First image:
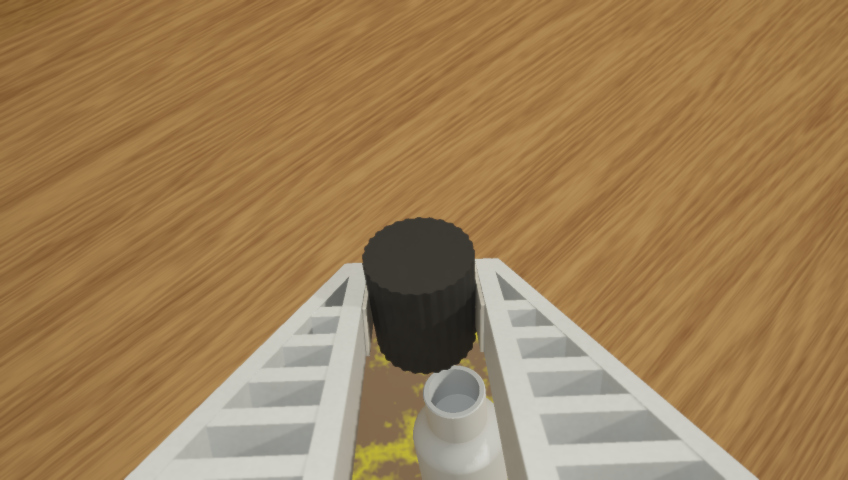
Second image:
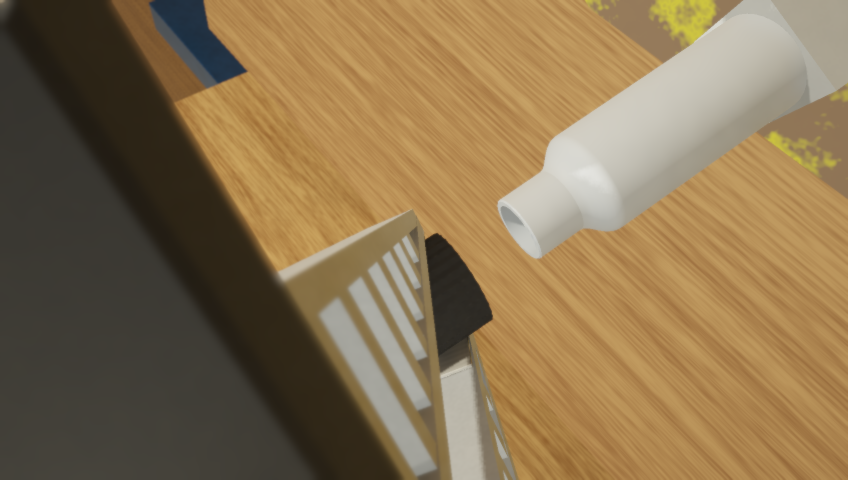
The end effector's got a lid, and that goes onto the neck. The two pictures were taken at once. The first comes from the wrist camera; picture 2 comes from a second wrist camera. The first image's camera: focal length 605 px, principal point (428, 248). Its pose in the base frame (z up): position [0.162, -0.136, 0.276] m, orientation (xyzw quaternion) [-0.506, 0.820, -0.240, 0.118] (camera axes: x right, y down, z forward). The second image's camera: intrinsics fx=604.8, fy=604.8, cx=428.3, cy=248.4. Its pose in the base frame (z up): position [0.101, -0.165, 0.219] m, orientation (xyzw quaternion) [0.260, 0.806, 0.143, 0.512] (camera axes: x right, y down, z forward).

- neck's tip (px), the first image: (453, 390)
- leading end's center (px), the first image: (426, 333)
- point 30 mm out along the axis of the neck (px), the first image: (440, 283)
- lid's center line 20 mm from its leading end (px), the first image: (418, 256)
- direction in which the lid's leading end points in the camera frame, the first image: [0.06, 0.73, 0.68]
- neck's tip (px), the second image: (518, 230)
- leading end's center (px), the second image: (463, 276)
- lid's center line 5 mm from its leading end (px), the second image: (440, 291)
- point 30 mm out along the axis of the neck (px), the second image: (374, 329)
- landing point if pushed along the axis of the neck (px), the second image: (514, 241)
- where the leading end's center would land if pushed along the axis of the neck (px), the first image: (432, 369)
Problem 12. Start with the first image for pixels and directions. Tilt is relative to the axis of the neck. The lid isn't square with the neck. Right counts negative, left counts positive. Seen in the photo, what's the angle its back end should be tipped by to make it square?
2.0°
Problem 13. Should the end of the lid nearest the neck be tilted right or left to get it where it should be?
right
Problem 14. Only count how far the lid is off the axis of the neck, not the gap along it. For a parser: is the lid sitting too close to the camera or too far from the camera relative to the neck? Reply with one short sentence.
It is too far from the camera.
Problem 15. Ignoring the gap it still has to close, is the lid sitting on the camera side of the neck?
No
